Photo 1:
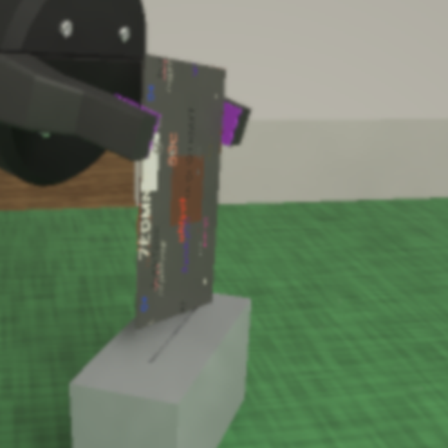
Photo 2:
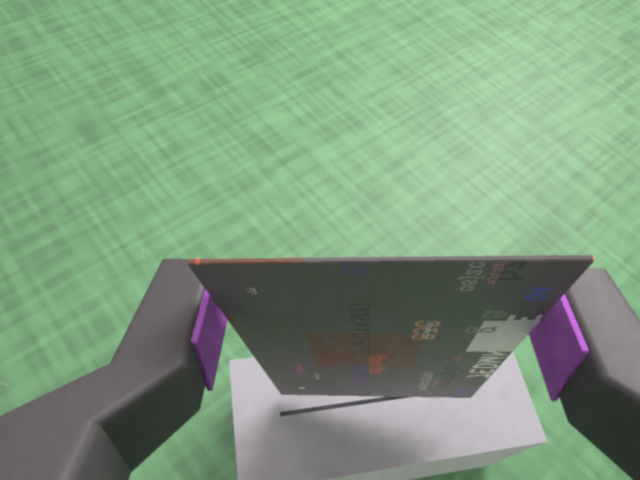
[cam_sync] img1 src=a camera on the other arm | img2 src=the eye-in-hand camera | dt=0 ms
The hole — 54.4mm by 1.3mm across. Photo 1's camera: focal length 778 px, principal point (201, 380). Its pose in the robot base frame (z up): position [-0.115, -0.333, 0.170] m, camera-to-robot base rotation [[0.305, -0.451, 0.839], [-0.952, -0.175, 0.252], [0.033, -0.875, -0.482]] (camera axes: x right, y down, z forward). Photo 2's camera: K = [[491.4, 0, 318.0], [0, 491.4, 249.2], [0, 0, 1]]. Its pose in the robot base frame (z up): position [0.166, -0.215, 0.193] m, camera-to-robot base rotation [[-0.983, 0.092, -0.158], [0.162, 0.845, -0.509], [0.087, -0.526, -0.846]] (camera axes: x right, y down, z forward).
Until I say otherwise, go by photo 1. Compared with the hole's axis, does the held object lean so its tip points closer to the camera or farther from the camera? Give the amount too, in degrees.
Closer, 10°
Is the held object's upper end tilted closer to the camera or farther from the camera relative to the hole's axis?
Farther
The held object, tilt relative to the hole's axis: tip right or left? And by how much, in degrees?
Left, 1°
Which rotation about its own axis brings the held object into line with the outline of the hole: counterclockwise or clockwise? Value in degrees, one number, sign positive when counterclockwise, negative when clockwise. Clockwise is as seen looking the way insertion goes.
11
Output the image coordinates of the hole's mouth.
(176, 331)
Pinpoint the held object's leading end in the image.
(176, 315)
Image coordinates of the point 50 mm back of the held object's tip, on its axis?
(183, 174)
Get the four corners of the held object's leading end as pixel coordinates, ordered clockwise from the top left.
(137, 328), (208, 303), (210, 303), (139, 329)
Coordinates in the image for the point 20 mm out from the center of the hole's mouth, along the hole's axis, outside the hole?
(177, 280)
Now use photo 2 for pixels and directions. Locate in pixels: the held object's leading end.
(374, 395)
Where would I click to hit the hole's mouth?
(370, 401)
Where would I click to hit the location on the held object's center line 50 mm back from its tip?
(377, 341)
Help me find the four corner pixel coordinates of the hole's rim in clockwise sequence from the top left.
(283, 411), (452, 386), (453, 391), (283, 416)
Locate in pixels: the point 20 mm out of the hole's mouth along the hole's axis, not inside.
(383, 380)
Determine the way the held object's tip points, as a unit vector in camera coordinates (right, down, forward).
[0.09, 0.47, 0.88]
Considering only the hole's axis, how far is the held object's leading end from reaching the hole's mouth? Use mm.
6.5 mm
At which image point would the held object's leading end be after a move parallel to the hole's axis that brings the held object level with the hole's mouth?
(370, 401)
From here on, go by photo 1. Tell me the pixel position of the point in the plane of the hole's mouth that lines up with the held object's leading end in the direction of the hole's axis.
(176, 331)
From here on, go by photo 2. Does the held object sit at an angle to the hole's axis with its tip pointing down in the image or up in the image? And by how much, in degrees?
Up, 4°
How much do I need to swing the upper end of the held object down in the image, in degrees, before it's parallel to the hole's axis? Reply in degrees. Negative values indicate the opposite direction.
-4
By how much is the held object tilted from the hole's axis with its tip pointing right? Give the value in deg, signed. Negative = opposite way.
10
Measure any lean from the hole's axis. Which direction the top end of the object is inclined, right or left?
It is inclined to the left.
